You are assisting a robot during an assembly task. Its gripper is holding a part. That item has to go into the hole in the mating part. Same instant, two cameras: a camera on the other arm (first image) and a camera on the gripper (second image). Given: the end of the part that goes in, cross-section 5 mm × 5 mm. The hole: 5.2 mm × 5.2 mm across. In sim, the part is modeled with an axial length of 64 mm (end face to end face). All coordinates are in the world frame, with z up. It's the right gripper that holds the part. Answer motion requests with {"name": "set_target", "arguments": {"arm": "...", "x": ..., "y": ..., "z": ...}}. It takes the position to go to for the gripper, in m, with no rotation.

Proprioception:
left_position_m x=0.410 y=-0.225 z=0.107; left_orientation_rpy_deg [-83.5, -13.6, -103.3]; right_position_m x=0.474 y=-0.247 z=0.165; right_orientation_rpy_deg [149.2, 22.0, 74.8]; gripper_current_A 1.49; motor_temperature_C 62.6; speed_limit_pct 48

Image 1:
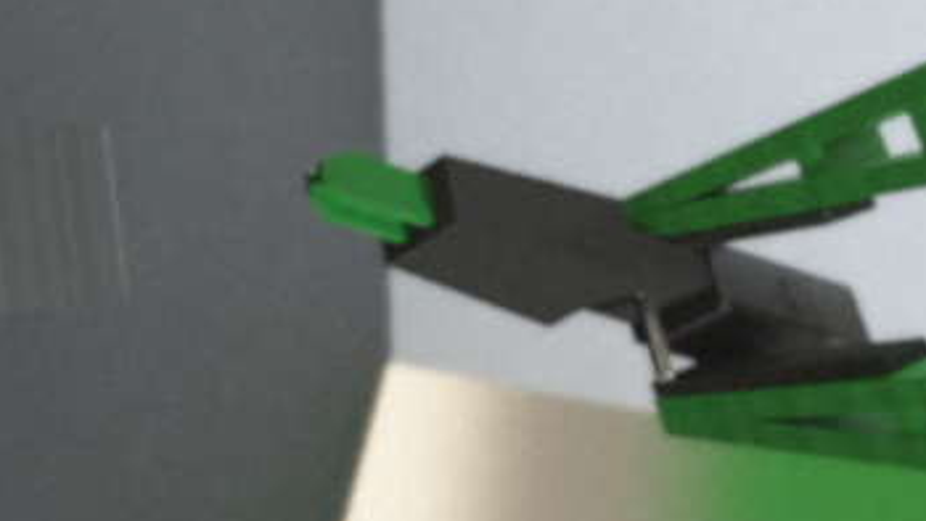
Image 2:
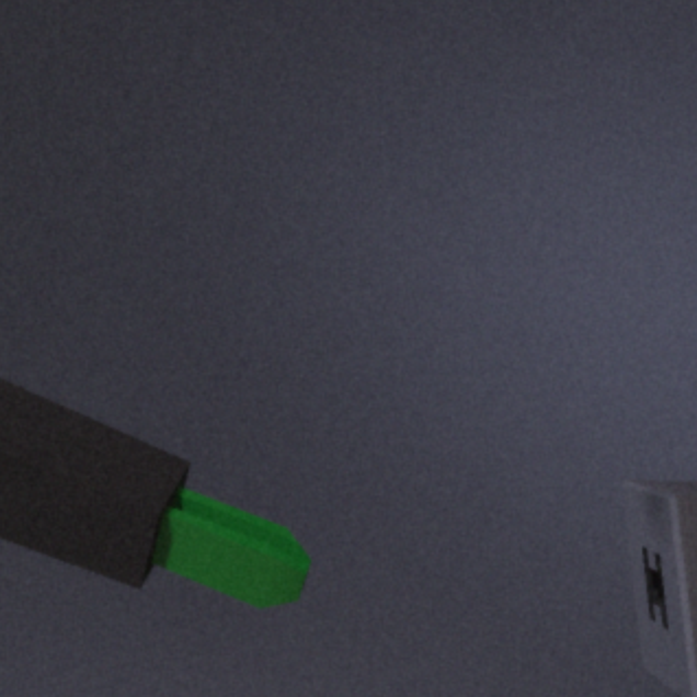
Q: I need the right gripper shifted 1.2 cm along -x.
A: {"name": "set_target", "arguments": {"arm": "right", "x": 0.462, "y": -0.247, "z": 0.165}}
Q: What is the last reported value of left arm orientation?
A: [-83.5, -13.6, -103.3]
